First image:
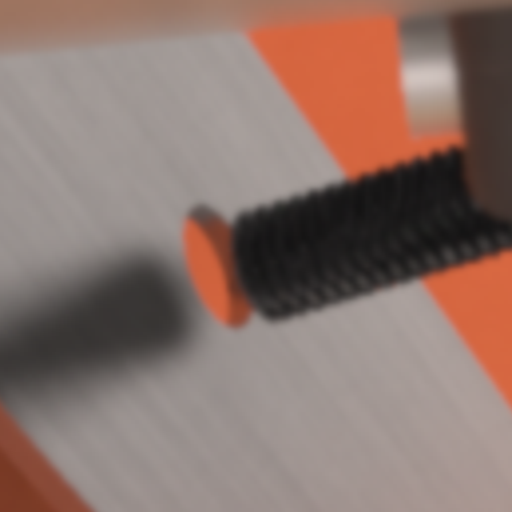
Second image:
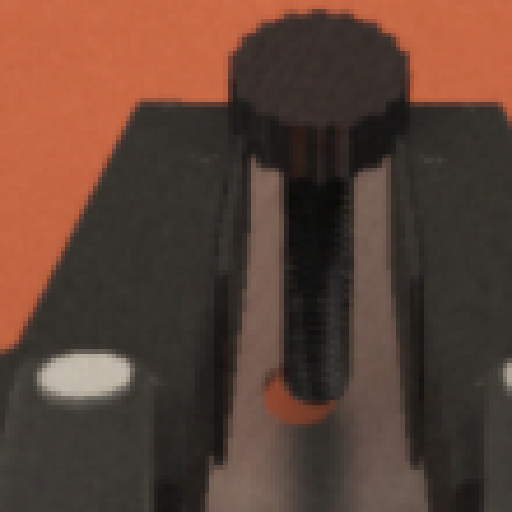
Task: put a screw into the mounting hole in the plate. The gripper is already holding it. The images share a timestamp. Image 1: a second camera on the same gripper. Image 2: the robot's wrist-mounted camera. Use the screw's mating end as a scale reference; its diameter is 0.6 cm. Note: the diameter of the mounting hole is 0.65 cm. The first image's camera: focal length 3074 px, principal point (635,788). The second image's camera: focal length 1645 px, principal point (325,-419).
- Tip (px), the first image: (256,268)
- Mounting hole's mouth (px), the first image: (219,266)
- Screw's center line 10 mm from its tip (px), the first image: (434,213)
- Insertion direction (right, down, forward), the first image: [-0.89, 0.23, 0.38]
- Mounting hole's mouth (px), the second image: (299,391)
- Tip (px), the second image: (316,379)
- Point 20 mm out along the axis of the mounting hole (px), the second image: (299,221)
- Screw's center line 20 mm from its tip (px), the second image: (318,195)
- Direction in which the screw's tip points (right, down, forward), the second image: [-0.01, 0.93, 0.37]
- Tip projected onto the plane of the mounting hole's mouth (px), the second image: (316,401)
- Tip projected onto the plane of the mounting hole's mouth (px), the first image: (210,284)
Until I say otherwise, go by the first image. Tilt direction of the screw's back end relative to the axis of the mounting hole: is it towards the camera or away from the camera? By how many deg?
3° away
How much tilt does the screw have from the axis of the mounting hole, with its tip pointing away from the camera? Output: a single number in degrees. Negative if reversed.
-3
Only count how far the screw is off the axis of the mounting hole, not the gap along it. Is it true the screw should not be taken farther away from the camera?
No
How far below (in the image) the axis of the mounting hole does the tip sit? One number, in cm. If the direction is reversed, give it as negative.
0.1
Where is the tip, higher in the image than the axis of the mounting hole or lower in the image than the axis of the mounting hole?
Lower
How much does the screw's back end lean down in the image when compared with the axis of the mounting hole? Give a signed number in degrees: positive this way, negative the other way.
2
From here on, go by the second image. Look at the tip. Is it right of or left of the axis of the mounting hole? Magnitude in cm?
0.1 cm right
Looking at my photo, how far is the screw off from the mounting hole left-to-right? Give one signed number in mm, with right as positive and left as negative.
+1 mm
